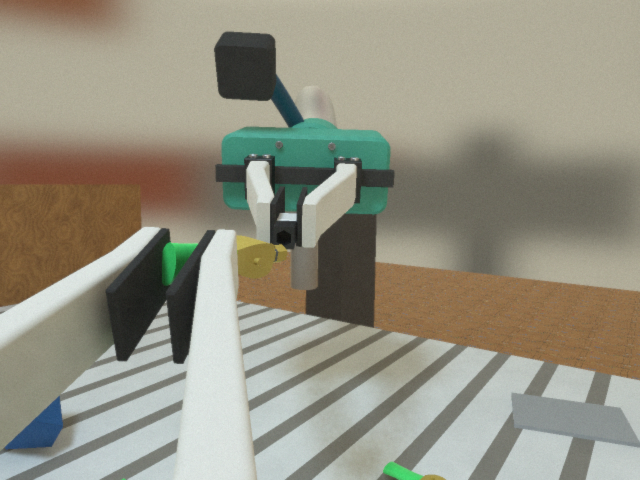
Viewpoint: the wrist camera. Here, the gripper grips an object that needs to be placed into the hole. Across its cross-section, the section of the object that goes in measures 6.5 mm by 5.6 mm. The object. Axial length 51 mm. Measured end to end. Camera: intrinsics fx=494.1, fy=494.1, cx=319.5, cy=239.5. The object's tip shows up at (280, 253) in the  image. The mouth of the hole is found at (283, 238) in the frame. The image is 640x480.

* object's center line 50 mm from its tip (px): (172, 263)
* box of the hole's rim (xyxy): [276, 230, 291, 245]
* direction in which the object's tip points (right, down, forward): [0.52, -0.03, 0.85]
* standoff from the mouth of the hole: 23 mm
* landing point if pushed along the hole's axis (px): (287, 235)
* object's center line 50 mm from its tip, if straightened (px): (259, 314)
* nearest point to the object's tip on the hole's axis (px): (277, 256)
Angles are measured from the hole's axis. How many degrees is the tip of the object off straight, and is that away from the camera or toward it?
3°, away from the camera
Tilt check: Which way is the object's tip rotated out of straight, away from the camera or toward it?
The tip is rotated 3° away from the camera.
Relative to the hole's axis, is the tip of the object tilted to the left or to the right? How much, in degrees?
right, 33°
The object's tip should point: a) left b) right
a
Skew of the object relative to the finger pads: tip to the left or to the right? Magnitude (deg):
right, 30°
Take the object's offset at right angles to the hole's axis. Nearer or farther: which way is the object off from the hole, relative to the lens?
Nearer
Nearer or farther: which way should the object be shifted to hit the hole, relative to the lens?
Farther
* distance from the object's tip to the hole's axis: 2 mm
